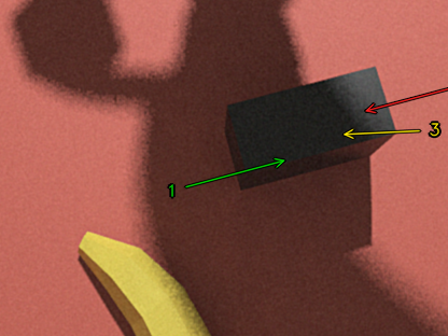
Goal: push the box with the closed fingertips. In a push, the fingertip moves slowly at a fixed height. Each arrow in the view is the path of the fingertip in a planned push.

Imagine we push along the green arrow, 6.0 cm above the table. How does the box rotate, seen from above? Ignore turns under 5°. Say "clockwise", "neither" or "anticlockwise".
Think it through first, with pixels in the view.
The push goes from (185, 186) to (283, 160).
In the view, it goes mostly right.
The center of mass is at (303, 132). Projected to the push's height, it's at (309, 122).
The push's line passes below the center of mass.
Pushing right, below the center of mass, turns it counterclockwise.
Answer: anticlockwise
